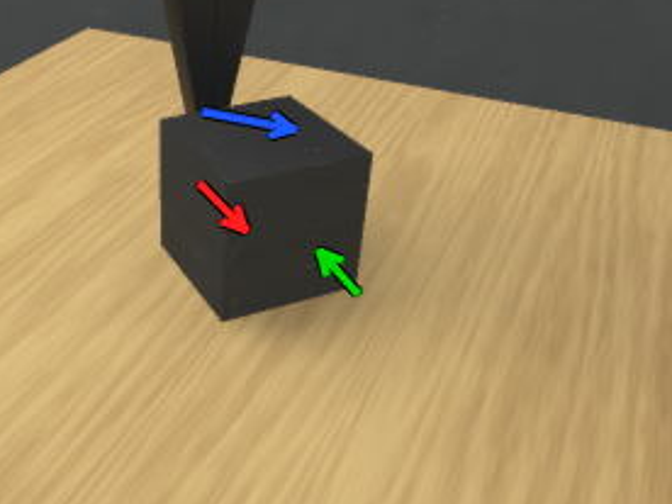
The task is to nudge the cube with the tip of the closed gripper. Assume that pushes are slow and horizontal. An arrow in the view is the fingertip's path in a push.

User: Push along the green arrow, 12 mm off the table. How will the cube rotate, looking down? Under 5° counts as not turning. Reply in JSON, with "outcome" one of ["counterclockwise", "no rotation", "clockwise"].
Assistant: {"outcome": "counterclockwise"}
